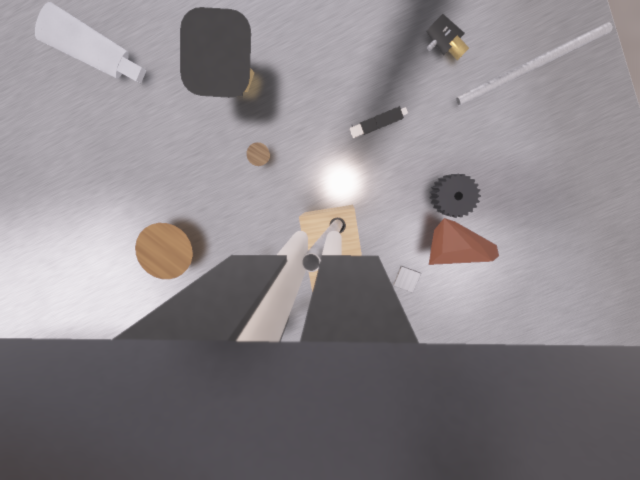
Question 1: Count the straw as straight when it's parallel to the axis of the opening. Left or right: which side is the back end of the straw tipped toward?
Left
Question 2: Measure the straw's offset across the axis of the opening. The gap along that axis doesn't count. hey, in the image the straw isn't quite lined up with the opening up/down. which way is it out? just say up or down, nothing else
up
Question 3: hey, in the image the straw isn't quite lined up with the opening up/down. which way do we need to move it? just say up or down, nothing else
down
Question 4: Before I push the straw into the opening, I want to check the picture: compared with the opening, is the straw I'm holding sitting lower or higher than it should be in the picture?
higher
